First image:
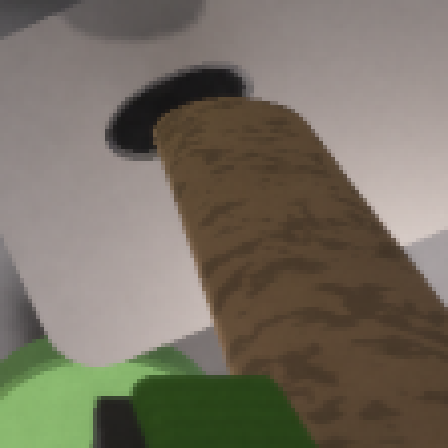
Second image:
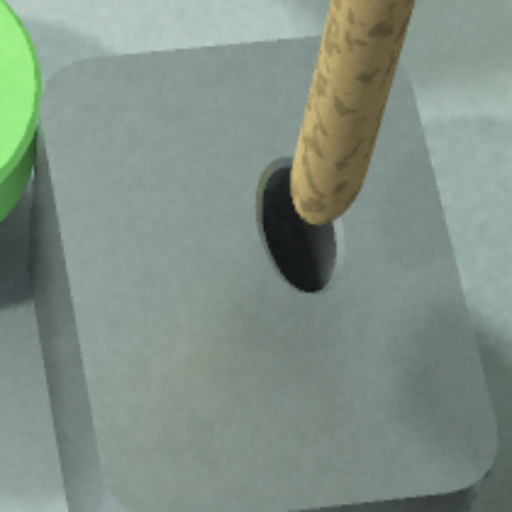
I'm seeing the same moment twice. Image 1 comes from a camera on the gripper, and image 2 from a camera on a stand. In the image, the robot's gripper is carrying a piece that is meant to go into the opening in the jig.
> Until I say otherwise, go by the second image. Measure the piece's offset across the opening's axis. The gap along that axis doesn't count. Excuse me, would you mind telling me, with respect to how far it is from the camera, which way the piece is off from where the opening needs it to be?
Too near the camera

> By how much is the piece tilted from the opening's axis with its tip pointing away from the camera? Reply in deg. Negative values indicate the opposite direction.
-3

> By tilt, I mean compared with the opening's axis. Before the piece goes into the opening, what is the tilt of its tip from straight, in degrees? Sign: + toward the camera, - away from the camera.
+3°

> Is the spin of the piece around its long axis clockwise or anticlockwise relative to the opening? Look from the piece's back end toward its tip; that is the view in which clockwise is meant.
Clockwise

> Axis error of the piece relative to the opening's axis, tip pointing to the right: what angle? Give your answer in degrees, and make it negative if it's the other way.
1

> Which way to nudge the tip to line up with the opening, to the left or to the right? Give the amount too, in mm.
Left, 2 mm

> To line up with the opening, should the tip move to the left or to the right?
Left

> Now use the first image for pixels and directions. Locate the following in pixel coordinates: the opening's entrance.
x=178, y=112

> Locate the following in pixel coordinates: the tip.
x=230, y=132

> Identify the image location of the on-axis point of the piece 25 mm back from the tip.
x=262, y=191

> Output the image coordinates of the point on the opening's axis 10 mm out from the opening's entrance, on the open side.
x=191, y=129

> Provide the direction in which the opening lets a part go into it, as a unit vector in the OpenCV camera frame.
[0.03, -0.40, 0.91]

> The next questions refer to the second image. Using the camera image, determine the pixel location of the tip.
x=330, y=167

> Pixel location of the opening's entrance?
x=299, y=225

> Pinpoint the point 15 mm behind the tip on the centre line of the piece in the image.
x=350, y=87

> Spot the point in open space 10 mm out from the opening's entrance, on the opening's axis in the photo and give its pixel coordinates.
x=311, y=181

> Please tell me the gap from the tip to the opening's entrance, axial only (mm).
19 mm

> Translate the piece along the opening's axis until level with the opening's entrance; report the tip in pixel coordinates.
x=306, y=249

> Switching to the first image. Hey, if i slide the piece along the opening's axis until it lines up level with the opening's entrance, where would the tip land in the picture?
x=204, y=99

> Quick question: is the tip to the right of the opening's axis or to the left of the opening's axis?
Right

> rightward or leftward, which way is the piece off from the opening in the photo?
rightward
